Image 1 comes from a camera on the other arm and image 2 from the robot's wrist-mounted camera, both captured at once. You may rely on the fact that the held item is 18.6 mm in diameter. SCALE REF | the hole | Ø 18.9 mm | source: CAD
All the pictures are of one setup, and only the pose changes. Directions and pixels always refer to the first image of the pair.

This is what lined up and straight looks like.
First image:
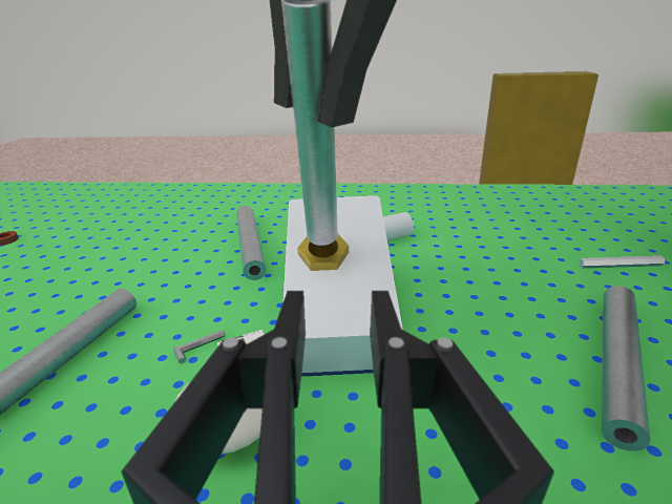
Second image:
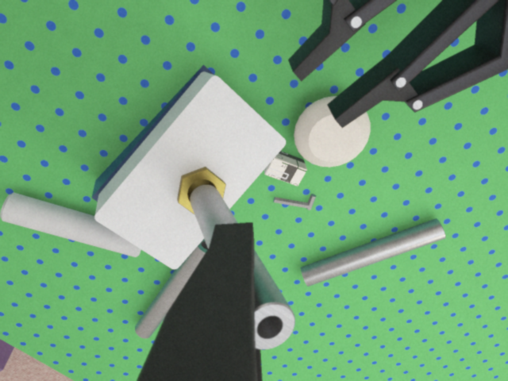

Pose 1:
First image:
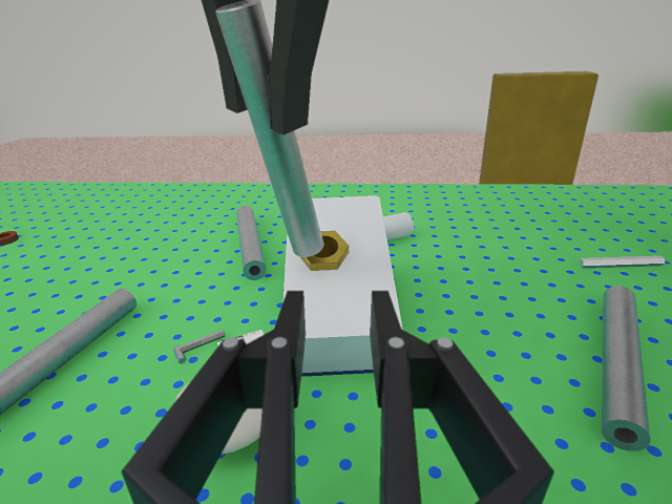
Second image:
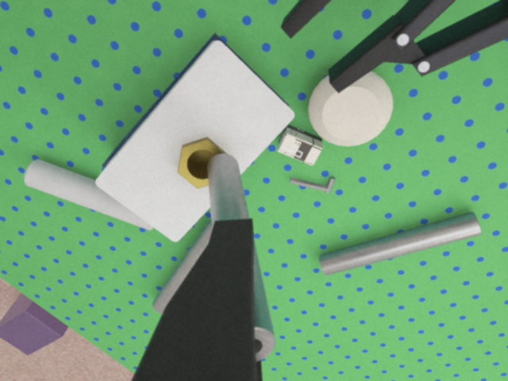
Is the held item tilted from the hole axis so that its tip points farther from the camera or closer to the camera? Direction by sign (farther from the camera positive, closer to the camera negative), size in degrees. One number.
-9

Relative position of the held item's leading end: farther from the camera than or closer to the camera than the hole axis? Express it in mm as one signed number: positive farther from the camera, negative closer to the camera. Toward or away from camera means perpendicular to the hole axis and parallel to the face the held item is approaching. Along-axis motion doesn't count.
-8.1

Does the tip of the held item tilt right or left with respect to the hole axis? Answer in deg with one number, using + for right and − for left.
8

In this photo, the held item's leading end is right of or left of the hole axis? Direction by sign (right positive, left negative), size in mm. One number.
-8.9
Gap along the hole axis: 9.2 mm

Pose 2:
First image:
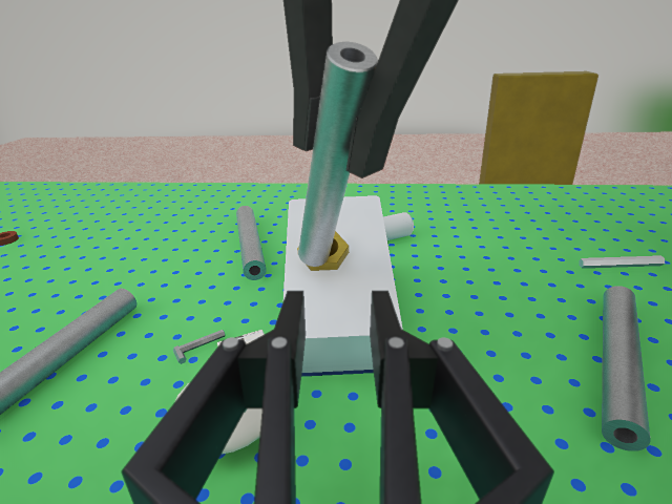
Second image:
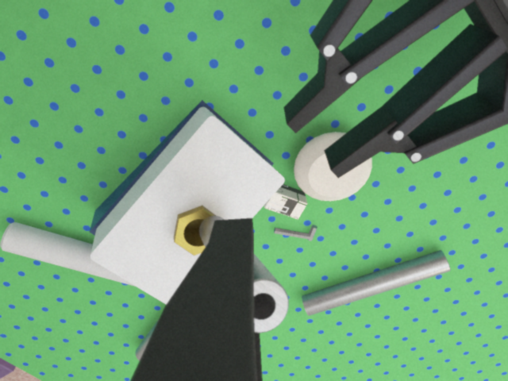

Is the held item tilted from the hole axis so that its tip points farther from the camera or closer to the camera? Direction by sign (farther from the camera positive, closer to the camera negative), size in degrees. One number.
9

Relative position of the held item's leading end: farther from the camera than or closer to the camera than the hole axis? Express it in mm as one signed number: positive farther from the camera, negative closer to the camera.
-7.3

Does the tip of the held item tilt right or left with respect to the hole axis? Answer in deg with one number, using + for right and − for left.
-10

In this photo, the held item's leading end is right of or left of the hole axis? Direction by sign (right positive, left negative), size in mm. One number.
-6.1
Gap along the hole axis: 2.3 mm

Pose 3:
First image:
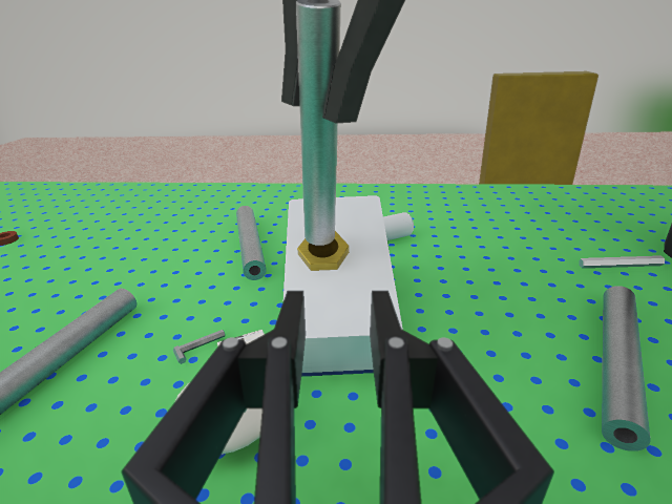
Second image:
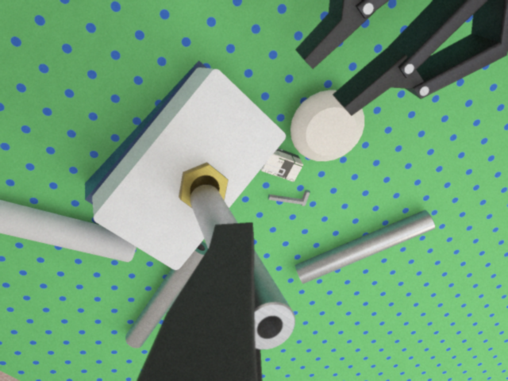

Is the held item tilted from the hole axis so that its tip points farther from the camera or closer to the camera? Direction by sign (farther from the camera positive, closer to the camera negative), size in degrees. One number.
-5

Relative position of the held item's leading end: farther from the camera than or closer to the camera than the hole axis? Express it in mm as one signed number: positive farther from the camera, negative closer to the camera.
4.1

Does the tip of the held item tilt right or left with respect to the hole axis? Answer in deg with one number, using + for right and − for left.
-3

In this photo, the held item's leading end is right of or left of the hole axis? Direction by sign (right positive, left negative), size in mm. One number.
-1.6
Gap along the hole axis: 5.7 mm

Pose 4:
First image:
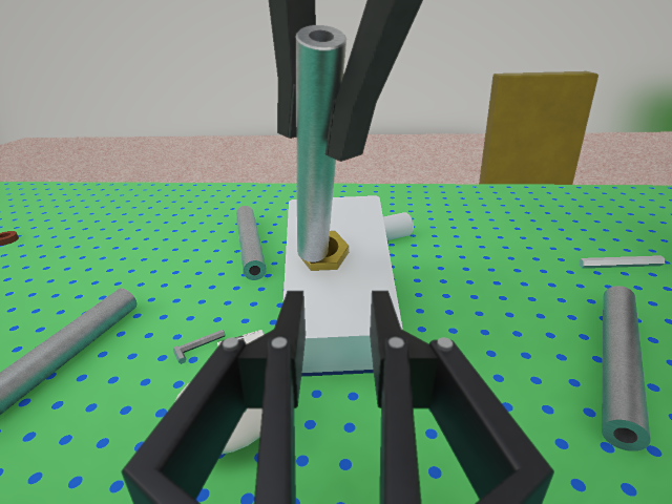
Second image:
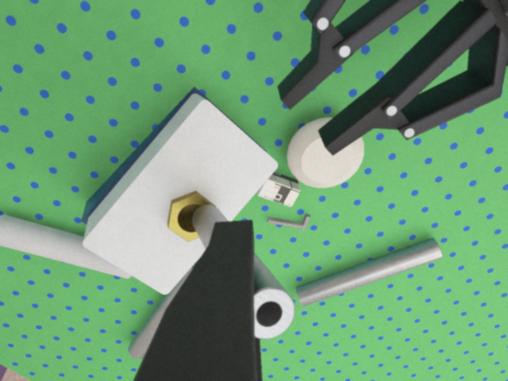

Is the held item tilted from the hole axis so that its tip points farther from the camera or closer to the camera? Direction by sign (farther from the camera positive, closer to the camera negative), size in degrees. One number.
5

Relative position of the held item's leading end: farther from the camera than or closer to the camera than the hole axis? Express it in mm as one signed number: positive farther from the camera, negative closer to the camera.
-5.4

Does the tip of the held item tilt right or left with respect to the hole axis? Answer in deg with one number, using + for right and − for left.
-5

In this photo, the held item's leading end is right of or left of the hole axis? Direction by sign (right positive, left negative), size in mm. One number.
-6.5
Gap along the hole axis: 3.6 mm
